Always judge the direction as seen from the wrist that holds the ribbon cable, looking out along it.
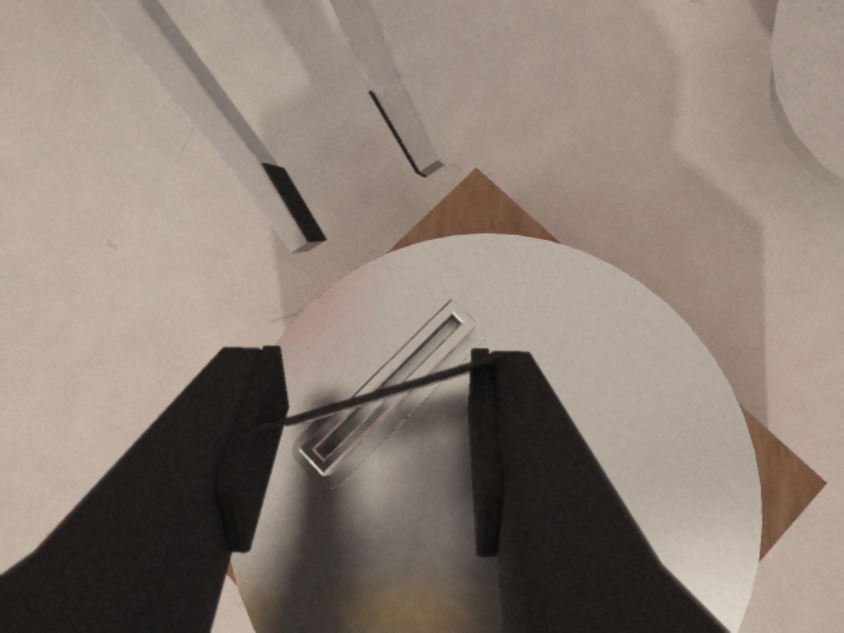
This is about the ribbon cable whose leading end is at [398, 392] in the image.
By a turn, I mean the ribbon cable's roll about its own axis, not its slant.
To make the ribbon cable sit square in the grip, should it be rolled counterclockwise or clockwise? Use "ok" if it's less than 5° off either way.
clockwise

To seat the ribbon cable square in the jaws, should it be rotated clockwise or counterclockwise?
clockwise
